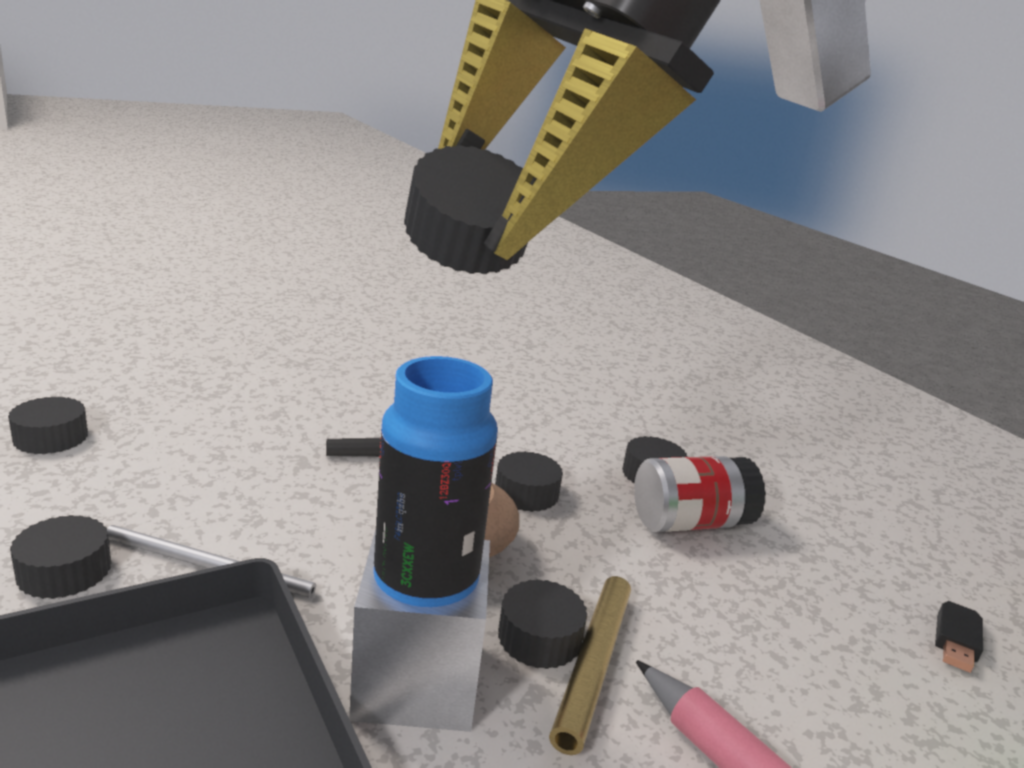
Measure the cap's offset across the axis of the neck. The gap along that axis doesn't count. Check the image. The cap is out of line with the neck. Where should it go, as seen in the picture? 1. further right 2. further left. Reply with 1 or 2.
2
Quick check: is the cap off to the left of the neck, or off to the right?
It's off to the right.
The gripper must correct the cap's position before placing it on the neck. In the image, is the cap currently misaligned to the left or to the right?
To the right
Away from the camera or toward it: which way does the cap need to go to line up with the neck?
away
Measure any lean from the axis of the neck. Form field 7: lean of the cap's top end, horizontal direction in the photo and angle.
Right, 8°
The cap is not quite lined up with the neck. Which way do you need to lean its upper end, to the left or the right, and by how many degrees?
To the left, 8°
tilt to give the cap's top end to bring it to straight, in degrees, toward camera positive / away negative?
-24°
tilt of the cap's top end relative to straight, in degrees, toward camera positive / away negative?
+24°
